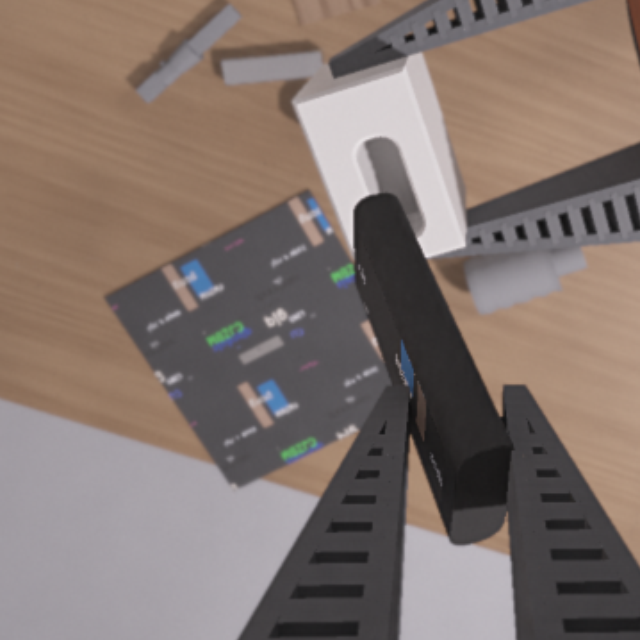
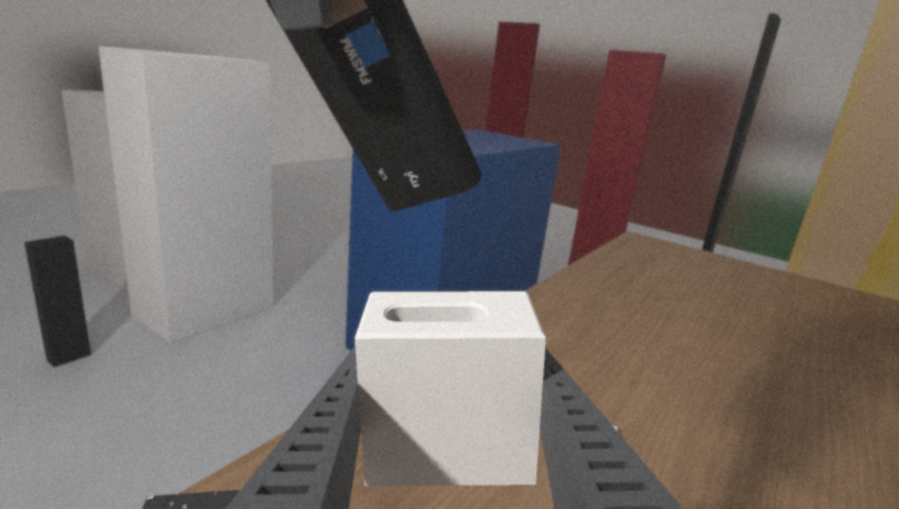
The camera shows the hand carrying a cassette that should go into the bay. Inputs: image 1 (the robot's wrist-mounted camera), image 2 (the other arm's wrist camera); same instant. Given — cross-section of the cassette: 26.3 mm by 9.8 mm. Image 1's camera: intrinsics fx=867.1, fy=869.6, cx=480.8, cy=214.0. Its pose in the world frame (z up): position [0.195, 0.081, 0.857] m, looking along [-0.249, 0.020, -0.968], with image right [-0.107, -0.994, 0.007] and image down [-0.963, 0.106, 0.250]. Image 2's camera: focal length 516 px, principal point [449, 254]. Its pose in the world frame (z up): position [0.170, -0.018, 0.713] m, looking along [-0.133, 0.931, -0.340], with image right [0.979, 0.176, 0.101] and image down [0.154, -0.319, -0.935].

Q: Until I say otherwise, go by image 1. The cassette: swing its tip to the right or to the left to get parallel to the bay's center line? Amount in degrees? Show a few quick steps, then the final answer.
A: Tip at [376, 242]
50 mm back along its center line: [455, 433]
If it were straight, that would be at [343, 365]
The difference has a component of 129.2 px to the right
At about 6.2 px/mm, that's 129.2 / 6.2 = 20.8 mm
Its tail end leans asin(20.8 / 50) = 25° that way, so its tip points to the left
So: 25 degrees right
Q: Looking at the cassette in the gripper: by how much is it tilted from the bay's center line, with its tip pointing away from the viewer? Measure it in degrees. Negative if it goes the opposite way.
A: -14
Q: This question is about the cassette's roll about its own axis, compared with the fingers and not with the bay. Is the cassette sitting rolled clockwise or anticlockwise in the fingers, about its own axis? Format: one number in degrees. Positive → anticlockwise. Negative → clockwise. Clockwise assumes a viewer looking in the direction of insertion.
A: -3
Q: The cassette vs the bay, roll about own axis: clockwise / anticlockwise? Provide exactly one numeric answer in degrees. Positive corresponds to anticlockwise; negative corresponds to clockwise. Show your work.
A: Across its tip, its midline runs from [353, 246] to [399, 238]
Matched to the bay, that would run from [354, 251] to [398, 233]
So it's rolled about 18° clockwise
So: -18
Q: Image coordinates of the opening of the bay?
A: [389, 190]
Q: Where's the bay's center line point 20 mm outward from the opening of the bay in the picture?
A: [381, 219]
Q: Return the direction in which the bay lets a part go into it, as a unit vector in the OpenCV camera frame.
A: [-0.01, -0.35, 0.94]
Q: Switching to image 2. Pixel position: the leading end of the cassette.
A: [434, 191]
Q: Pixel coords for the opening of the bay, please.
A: [435, 311]
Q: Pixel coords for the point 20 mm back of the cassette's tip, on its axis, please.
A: [397, 121]
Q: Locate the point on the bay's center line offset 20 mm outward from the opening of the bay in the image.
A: [435, 241]
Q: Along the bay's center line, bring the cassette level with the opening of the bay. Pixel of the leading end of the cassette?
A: [435, 311]
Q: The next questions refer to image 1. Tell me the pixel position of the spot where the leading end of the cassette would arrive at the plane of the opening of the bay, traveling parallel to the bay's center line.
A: [389, 191]
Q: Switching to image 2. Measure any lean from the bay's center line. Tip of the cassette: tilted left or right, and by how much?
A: Right by 25°
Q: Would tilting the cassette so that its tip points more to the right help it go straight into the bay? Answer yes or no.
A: no
